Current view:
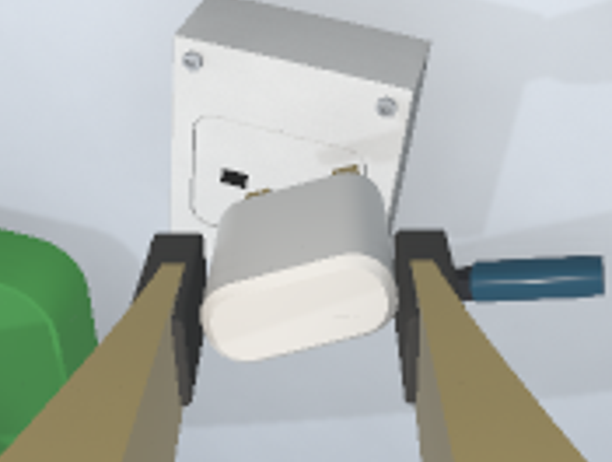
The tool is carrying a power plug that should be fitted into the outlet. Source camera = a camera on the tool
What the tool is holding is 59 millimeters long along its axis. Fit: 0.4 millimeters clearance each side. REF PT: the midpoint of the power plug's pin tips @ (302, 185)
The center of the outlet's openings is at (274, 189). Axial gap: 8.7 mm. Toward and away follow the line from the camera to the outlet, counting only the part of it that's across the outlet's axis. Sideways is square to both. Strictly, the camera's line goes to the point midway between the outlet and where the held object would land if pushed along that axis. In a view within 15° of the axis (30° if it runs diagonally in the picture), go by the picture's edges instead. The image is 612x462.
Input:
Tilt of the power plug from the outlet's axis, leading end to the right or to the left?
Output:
left

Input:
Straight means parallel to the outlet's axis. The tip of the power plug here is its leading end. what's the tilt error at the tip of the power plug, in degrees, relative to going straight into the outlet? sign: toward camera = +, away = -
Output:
-17.4°

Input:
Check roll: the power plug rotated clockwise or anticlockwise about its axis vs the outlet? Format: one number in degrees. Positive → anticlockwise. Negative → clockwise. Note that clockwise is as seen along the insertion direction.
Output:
24.8

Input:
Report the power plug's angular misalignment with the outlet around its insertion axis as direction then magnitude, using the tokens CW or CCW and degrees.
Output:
CCW 24.8
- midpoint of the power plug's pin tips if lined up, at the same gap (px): (264, 209)
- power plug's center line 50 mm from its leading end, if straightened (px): (236, 329)
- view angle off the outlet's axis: 41.1°
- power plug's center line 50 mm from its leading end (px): (299, 292)

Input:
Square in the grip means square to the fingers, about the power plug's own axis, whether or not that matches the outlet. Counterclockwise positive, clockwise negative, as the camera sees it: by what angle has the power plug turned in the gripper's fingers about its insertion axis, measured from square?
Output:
15.8°

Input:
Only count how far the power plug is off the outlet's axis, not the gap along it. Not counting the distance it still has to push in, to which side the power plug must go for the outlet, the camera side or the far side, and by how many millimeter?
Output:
To the far side, 12.6 mm.

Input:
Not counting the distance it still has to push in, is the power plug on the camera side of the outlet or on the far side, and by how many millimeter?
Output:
On the camera side, 12.6 mm.
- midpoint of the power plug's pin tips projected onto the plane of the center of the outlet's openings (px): (312, 164)

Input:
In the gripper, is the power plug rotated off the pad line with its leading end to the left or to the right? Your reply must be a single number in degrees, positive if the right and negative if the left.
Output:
0.0

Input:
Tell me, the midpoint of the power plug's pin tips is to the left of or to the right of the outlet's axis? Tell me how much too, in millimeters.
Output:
right, 6.0 mm

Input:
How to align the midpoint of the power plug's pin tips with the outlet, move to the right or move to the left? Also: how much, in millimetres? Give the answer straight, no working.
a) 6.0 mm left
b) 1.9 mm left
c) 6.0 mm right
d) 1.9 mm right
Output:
a
